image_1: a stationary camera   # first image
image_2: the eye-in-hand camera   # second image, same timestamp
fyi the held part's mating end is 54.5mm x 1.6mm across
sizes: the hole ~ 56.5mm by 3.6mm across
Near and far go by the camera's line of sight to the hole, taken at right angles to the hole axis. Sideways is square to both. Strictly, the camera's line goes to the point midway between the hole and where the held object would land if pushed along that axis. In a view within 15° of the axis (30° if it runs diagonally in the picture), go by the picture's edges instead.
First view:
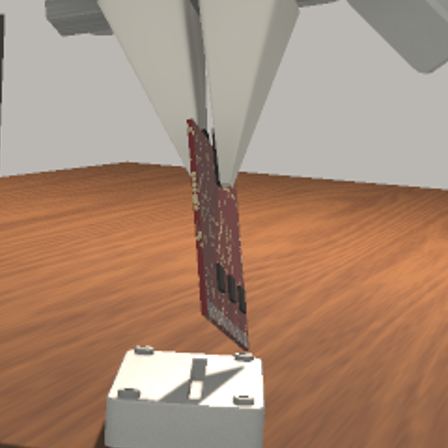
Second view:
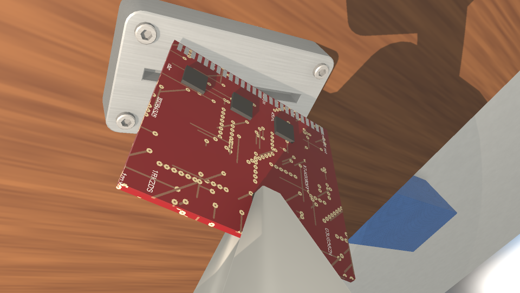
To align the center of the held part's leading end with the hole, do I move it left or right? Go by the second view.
Left
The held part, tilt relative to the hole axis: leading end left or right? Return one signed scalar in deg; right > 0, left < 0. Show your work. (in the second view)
Leading end at x=256, y=90
30 mm back along its center line: x=254, y=160
If it were straight, that would be at x=301, y=155
The difference has a component of 42.2 px left
At about 4.15 px/mm, that's 42.2 / 4.15 = 10.2 mm
Its tail end leans asin(10.2 / 30) = 20° that way, so its leading end points right
=> 20
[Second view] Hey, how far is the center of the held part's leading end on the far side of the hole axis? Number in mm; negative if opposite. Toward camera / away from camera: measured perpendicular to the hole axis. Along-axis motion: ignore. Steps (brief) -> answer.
The second view: leading end at x=256, y=90, hole at x=230, y=88
The first view: leading end at x=226, y=334, hole at x=197, y=377
Let g be the gap along the axis, d the offset away from the second view's camera, and s the offset to the right in the second view
s ≈ 6.3 mm
In the second view it looks 4.4 mm out along the axis: 0.61 g + 0.79 d - 0.03 s = 4.4
In the first view it looks 12.1 mm out along the axis: 0.98 g - 0.14 d - 0.13 s = 12.1
Solving: g = 12.6 mm, d = -3.9 mm
=> -3.9
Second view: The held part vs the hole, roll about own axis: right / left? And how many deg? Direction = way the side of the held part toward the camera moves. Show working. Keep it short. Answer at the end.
Across its leading end, its midline runs from x=175, y=43 to x=323, y=130
Matched to the hole, that would run from x=169, y=58 to x=333, y=119
So it's rolled about 11° right
=> Right, 11°
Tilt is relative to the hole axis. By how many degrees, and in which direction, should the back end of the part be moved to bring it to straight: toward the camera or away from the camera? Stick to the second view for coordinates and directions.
11°, away from the camera
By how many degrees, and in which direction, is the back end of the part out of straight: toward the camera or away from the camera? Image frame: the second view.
11°, toward the camera
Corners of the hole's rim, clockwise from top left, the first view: x=193, y=358, x=206, y=358, x=201, y=398, x=186, y=397
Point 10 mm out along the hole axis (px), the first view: x=199, y=340
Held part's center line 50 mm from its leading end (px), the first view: x=213, y=157
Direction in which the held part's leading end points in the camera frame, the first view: [0.08, 0.98, -0.19]
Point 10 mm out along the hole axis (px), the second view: x=241, y=105
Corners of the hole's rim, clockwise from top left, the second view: x=145, y=69, x=301, y=95, x=297, y=103, x=142, y=79
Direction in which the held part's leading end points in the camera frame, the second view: [0.01, -0.67, 0.74]
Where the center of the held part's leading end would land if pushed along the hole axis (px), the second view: x=241, y=69
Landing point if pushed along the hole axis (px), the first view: x=223, y=379
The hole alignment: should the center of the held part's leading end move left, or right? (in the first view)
Left
